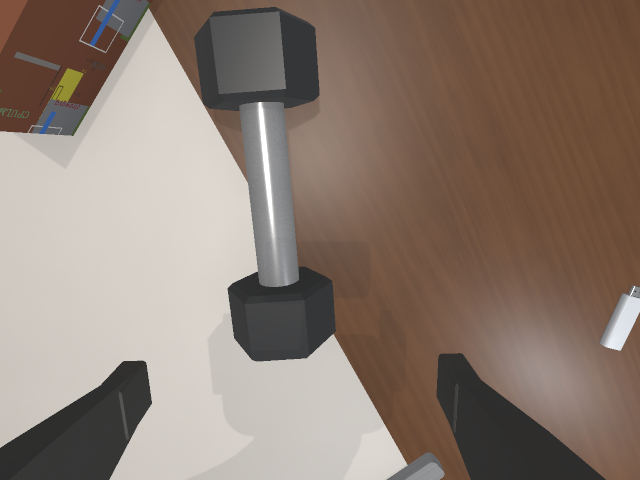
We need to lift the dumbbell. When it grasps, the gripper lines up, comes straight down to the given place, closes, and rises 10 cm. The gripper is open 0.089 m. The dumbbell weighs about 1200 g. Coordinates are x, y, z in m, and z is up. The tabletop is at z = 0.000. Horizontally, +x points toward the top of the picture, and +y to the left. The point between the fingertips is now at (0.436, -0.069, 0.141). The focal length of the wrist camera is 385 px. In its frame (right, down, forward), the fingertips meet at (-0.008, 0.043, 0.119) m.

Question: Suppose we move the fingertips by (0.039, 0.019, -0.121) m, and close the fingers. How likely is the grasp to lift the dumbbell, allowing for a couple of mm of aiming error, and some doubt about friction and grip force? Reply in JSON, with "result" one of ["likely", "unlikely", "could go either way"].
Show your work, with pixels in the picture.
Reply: Open fingertips: (198, 204) and (348, 200)
Their height above the table: 0.020 m
Way in: clear.
The fingers overlap it by 0.020 m from their tips.
Width at the pads: 0.024 m
Once gripped, the pads press on it head-on.
Weight: about 1200 g
Center of mass: (270, 196), 0.004 m horizontally from the middle of where it's gripped
The pads can hold that.
Answer: {"result": "likely"}

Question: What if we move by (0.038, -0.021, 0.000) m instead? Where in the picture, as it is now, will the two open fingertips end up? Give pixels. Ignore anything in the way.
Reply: (209, 263) and (519, 256)

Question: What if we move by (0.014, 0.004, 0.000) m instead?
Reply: (130, 340) and (425, 334)

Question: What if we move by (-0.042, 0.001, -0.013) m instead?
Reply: (173, 463) and (415, 458)

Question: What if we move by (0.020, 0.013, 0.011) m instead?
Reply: (79, 338) and (407, 331)

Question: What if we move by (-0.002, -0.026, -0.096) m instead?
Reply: (271, 284) and (431, 280)

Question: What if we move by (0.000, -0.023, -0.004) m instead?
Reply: (228, 374) and (505, 368)

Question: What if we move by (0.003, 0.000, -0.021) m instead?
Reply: (174, 339) and (420, 334)

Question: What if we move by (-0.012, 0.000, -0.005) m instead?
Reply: (160, 405) and (429, 399)
